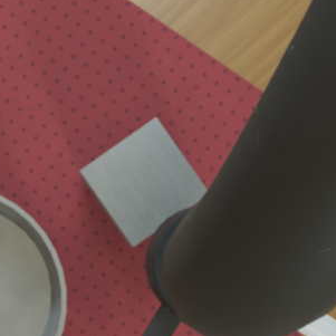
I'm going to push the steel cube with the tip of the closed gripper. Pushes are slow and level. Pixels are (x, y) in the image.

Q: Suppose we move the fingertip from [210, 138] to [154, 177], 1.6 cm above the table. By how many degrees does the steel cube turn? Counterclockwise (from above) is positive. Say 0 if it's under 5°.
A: 0

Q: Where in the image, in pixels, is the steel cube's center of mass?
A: [142, 184]

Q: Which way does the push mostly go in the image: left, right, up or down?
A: left
